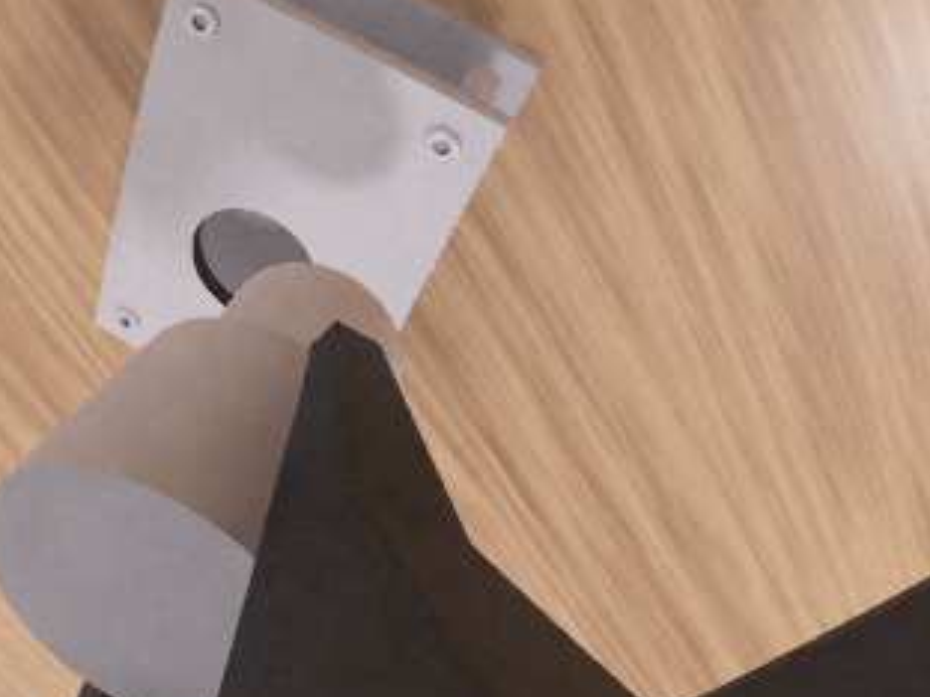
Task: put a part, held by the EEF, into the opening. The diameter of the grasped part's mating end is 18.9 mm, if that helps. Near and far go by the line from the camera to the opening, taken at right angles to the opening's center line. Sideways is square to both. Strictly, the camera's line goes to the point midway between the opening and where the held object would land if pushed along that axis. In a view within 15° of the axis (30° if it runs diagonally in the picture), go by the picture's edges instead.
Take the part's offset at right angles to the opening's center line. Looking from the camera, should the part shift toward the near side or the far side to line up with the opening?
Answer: Far side

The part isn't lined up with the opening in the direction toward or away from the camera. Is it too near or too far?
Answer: Too near

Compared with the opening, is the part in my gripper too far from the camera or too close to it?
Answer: It's too close to the camera.

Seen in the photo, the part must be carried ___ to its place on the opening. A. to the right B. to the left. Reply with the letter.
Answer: B

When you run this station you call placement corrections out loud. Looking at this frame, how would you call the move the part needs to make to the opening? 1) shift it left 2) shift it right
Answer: 1

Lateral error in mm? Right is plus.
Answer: 11 mm

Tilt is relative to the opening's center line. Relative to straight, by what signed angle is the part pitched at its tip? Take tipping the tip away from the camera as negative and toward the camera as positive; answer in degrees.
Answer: -6°
